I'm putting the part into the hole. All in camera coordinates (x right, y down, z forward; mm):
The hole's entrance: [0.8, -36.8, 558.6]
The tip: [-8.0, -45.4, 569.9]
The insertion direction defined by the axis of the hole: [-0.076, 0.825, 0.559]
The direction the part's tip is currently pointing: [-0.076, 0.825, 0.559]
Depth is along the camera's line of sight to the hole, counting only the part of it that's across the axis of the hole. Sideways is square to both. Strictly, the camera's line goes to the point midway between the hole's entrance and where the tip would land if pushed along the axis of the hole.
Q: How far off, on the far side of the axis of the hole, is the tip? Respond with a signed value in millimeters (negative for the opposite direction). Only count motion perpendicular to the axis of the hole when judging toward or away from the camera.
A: 13.9
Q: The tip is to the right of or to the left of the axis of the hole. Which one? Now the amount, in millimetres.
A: 9.3 mm left
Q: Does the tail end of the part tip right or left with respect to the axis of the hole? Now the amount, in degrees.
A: 0°
